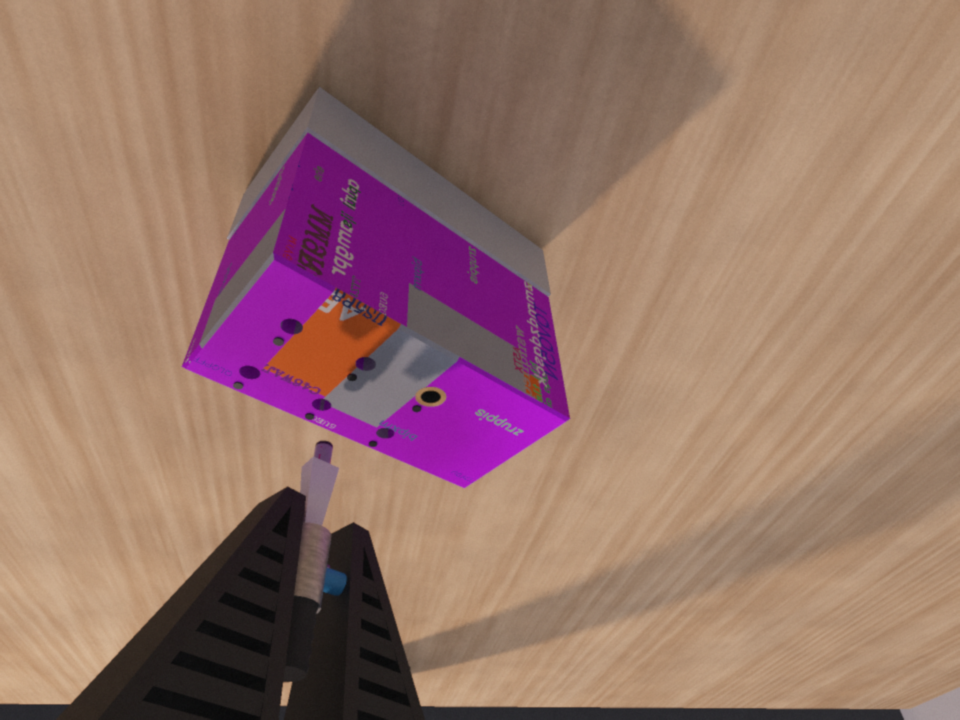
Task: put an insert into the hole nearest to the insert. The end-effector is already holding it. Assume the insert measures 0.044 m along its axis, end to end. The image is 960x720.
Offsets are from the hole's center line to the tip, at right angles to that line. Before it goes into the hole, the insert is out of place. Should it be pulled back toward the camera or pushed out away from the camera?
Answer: Pulled back
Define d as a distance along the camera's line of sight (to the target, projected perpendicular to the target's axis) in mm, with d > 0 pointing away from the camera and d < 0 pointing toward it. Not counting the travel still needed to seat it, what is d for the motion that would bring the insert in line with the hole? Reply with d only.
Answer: -1
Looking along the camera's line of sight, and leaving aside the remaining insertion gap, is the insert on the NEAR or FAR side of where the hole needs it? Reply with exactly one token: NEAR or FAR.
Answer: FAR
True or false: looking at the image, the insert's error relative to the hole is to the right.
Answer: True
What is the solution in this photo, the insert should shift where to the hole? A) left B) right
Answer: A
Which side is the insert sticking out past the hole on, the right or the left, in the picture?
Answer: right
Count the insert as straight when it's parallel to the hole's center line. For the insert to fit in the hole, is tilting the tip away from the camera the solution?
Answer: No
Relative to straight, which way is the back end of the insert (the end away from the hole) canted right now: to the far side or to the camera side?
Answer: Camera side
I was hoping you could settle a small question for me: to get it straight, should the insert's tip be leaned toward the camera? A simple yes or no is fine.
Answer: Yes
